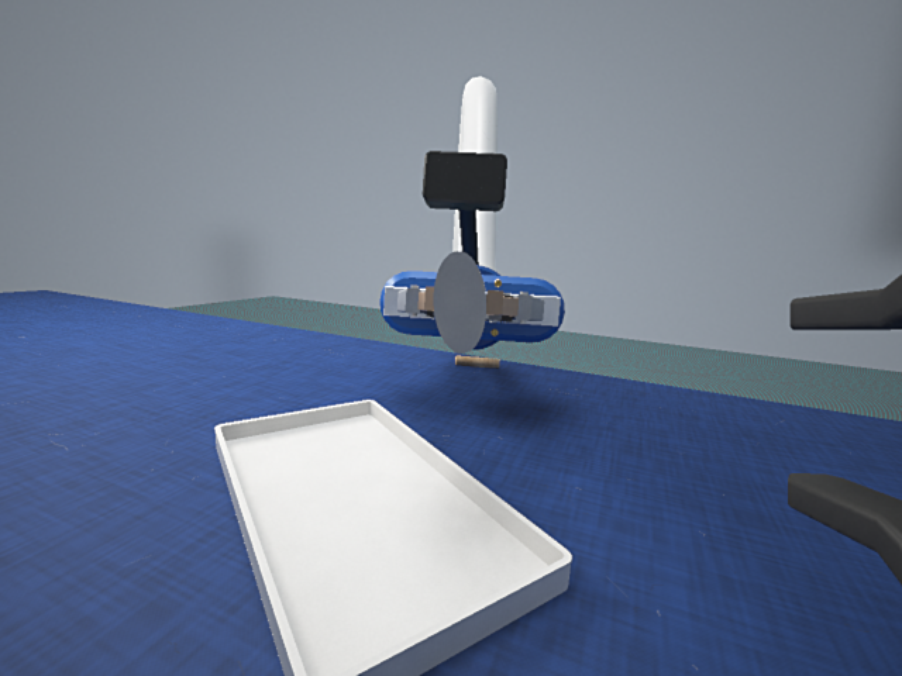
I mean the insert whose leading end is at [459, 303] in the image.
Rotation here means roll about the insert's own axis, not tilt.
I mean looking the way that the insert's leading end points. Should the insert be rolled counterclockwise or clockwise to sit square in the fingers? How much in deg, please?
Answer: counterclockwise, 6 degrees
